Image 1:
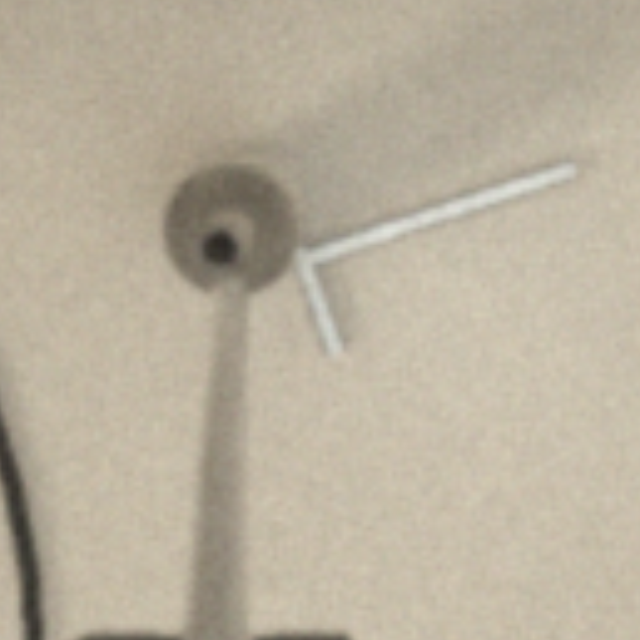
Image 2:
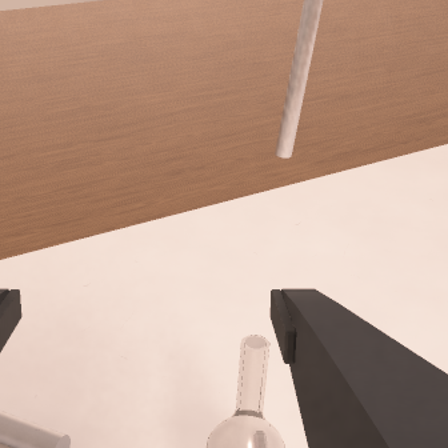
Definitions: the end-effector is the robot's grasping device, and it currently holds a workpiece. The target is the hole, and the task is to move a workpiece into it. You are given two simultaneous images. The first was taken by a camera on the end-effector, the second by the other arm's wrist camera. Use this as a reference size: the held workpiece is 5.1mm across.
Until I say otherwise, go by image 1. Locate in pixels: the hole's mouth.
[219, 247]

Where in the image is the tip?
[230, 295]

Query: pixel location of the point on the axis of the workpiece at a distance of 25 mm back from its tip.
[228, 330]

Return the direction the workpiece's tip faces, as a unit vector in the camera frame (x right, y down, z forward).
[-0.03, -0.41, 0.91]

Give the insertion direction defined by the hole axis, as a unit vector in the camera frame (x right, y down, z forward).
[0.00, -0.33, 0.94]

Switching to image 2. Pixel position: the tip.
[283, 154]

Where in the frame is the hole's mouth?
[255, 342]

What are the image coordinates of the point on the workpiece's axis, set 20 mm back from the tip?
[295, 89]

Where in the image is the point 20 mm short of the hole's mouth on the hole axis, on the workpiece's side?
[260, 293]

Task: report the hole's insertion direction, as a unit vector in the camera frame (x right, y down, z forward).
[-0.02, 0.83, 0.55]

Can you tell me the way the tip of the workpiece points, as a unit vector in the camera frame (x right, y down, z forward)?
[-0.12, 0.83, 0.54]

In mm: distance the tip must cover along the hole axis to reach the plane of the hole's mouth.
67.1 mm

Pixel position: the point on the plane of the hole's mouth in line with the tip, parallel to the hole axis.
[265, 335]

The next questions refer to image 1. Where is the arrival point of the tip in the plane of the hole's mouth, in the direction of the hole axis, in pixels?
[246, 258]

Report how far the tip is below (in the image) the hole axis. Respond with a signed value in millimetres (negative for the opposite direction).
2.0

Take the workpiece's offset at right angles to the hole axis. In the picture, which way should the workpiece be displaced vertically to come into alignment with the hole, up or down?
Up

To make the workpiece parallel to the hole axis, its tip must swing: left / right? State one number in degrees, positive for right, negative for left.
2

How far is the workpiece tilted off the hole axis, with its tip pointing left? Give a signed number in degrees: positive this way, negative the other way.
2

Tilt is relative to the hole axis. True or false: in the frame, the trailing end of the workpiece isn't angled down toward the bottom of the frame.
False

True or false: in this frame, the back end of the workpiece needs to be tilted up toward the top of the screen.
True
